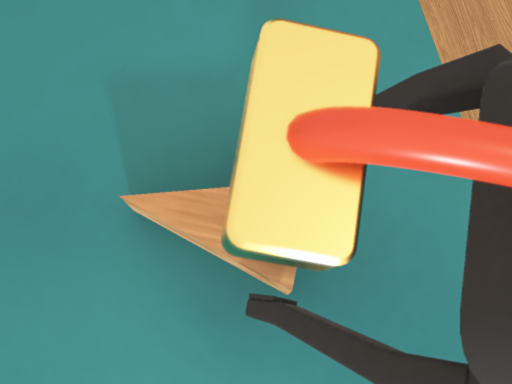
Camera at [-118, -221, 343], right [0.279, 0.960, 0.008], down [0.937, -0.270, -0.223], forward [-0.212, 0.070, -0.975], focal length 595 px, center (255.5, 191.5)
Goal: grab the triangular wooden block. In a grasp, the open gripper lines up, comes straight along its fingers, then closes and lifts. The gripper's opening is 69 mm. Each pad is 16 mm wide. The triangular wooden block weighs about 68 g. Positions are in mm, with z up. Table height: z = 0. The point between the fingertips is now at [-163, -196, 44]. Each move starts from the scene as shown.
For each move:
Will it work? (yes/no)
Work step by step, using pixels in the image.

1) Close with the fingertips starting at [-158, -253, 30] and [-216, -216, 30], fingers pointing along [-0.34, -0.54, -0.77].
Open fingertips: [170, 271] and [209, 149]
Their height above the table: 30 mm
Way in: clear.
The fingers overlap it by 18 mm from their tips.
Width at the pads: 31 mm
Once gripped, the pads press on it about 15° from head-on.
Weight: about 68 g
Center of mass: [241, 227]
The pads can hold that.
Answer: yes

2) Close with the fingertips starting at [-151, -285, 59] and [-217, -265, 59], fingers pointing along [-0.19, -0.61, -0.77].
Open fingertips: [99, 297] and [109, 156]
Their height above the table: 59 mm
Way in: clear.
Between the pads: nothing. They close 23 mm to the side of it.
Answer: no

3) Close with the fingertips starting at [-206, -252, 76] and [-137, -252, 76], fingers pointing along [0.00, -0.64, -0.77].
Open fingertips: [134, 161] and [170, 305]
Their height above the table: 76 mm
Way in: clear.
Between the pads: nothing. They close 49 mm to the side of it.
Answer: no
